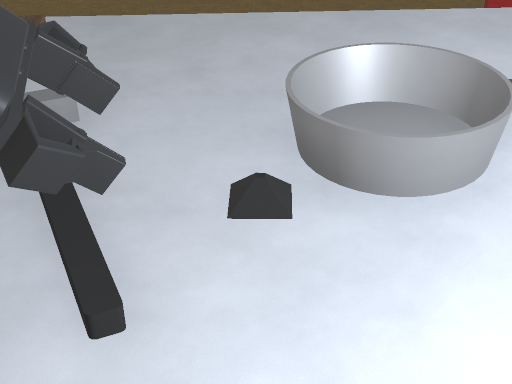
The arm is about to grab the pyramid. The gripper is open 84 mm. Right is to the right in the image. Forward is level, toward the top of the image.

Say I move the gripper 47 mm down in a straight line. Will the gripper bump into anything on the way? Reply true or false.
true
